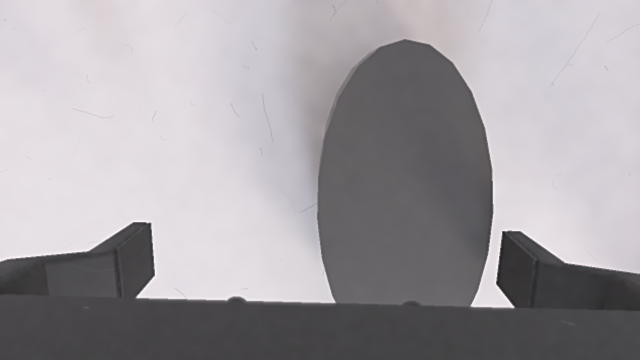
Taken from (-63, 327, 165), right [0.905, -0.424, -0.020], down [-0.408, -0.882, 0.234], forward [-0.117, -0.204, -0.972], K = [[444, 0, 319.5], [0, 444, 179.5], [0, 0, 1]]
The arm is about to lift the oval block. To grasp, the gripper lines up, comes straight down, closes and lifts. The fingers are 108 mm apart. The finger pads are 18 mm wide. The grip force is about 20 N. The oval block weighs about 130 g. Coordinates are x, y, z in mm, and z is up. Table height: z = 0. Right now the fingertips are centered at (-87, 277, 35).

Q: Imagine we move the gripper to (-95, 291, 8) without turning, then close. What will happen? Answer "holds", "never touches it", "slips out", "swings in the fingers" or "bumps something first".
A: bumps something first

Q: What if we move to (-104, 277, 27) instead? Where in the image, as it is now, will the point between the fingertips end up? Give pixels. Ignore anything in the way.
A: (281, 263)
